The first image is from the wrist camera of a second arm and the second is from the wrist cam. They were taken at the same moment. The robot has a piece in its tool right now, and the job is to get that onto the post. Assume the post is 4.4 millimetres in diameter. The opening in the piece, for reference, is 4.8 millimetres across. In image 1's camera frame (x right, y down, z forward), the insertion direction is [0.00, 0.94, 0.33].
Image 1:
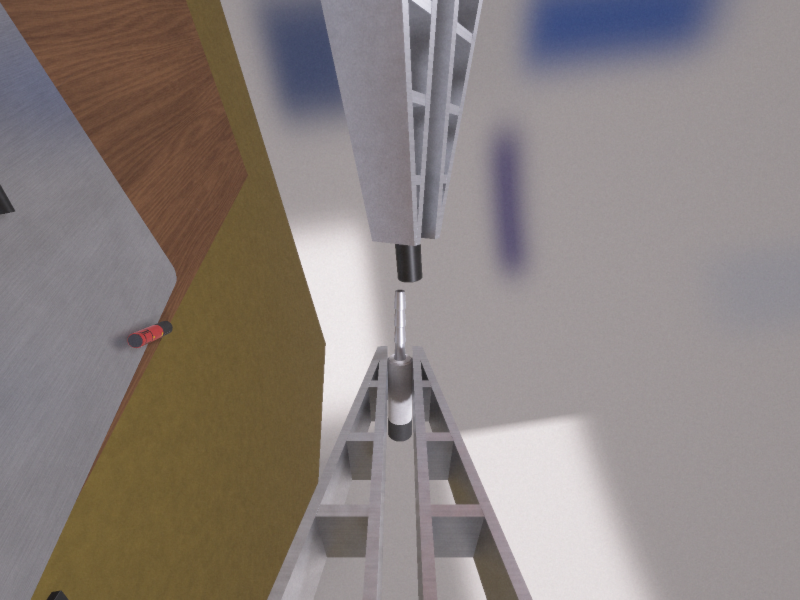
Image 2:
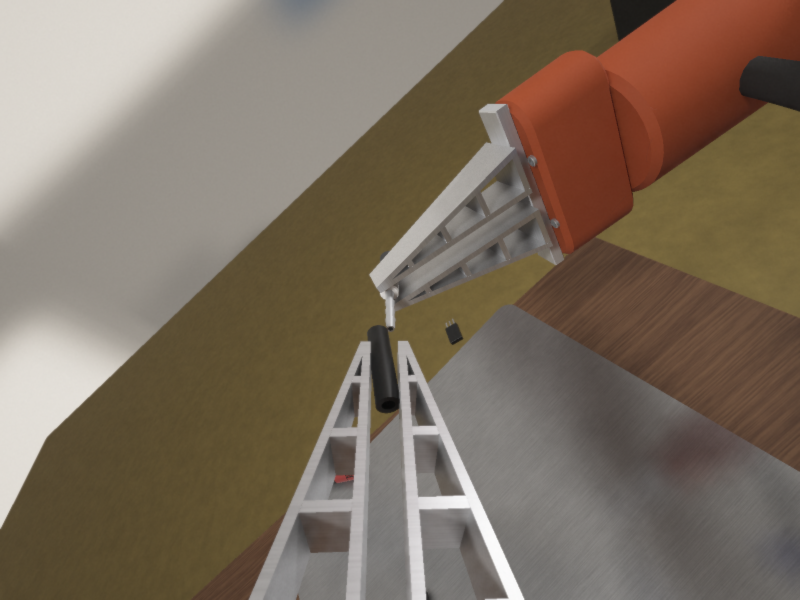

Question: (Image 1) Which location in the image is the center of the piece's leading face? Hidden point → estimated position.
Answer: [410, 278]

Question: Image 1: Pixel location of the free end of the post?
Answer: [400, 290]

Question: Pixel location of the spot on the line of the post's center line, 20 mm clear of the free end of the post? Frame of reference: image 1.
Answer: [400, 233]

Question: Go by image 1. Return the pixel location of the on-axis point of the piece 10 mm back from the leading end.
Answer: [408, 251]

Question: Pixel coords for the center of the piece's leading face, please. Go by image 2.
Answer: [377, 332]

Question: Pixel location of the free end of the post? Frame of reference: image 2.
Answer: [390, 328]

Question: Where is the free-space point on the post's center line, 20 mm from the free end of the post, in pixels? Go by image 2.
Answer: [391, 363]

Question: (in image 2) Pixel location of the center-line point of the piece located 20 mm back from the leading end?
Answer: [382, 368]

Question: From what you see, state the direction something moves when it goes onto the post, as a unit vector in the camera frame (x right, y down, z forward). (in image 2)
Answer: [-0.04, -0.59, 0.81]

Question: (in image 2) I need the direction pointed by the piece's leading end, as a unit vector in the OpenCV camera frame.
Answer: [-0.15, -0.60, 0.79]

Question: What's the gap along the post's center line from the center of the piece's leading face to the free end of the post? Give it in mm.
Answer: 3 mm

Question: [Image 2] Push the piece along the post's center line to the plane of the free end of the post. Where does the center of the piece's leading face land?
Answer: [377, 327]

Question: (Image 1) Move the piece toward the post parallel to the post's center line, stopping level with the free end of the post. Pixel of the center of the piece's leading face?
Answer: [410, 287]

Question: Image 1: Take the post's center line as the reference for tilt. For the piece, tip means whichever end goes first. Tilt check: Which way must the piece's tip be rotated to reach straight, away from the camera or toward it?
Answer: The tip must be rotated 5° toward the camera.

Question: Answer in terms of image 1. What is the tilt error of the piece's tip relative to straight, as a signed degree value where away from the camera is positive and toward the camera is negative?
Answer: +5°

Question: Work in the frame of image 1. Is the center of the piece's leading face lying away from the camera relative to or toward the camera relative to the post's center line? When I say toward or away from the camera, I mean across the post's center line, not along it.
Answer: away

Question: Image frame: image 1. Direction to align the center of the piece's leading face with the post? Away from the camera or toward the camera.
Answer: toward

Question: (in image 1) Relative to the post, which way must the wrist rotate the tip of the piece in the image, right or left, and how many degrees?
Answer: Left, 4 degrees

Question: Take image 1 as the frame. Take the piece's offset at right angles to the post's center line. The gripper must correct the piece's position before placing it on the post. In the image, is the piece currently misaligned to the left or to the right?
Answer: To the right

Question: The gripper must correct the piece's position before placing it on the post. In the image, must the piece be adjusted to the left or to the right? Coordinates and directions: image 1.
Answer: To the left

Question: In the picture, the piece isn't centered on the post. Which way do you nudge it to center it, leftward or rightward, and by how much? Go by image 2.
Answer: Rightward, 6 mm
